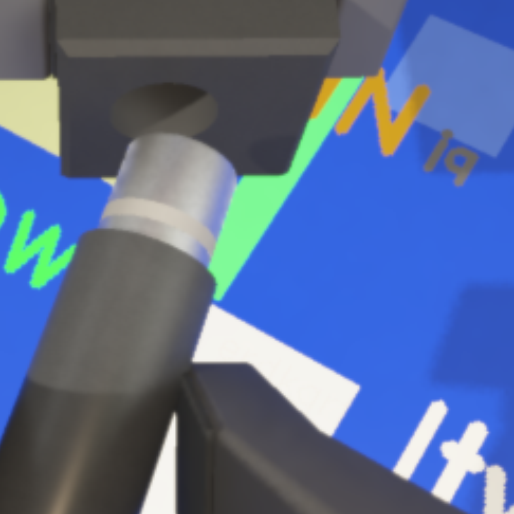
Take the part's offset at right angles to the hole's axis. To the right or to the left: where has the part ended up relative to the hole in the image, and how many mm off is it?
To the right, 2.2 mm
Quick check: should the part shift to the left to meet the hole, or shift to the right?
It should shift to the left.
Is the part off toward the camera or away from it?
toward
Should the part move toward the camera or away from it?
away
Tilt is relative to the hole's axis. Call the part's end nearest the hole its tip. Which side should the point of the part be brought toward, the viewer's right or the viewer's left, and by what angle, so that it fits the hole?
The viewer's left, 21.4°
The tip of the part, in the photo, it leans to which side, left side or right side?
right
